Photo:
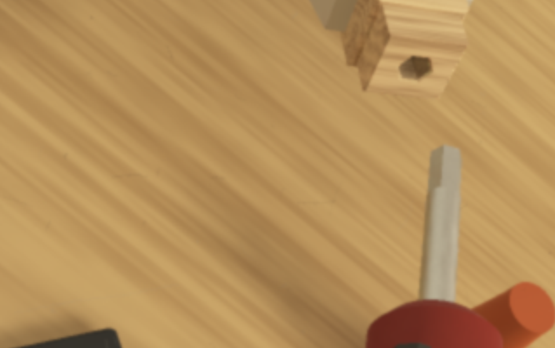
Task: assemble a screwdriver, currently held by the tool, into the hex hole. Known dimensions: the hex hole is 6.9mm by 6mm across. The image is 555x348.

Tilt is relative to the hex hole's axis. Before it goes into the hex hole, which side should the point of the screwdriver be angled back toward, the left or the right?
It should be angled back toward the left.
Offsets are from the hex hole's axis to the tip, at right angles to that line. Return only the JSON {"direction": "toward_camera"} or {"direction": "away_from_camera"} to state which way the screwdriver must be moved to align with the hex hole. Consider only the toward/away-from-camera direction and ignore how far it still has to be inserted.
{"direction": "away_from_camera"}
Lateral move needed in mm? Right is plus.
-2 mm
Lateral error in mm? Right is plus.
2 mm
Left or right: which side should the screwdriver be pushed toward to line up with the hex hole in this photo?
left
